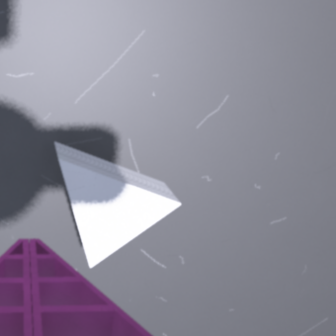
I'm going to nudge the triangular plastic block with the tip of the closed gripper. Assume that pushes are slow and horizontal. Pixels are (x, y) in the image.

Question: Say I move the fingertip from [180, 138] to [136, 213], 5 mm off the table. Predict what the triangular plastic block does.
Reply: It slides, and turns clockwise by about 45° (seen from above).

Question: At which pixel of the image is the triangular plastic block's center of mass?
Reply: [105, 201]

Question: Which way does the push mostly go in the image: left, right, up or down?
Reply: down
